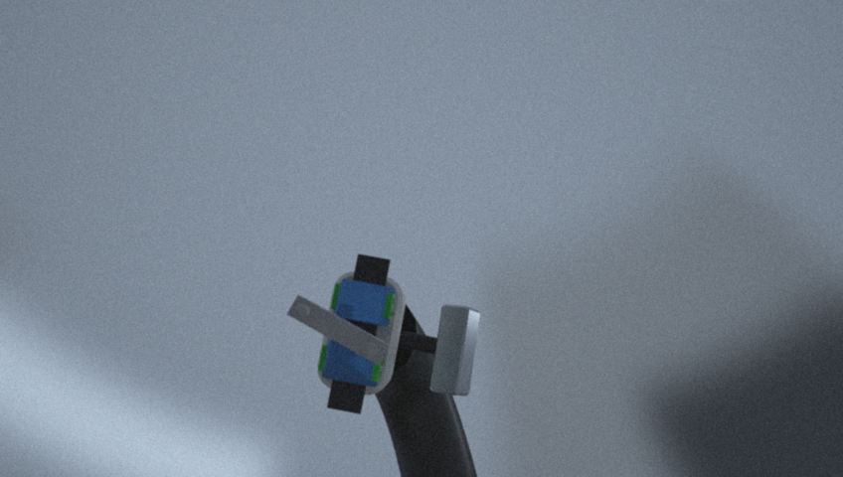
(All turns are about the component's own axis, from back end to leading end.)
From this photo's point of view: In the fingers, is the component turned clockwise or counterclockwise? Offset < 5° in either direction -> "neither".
clockwise
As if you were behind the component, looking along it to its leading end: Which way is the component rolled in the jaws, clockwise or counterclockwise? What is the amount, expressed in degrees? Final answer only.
counterclockwise, 18°
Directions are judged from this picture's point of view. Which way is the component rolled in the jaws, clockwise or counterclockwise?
clockwise
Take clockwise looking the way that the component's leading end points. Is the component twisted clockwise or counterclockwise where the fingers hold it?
counterclockwise
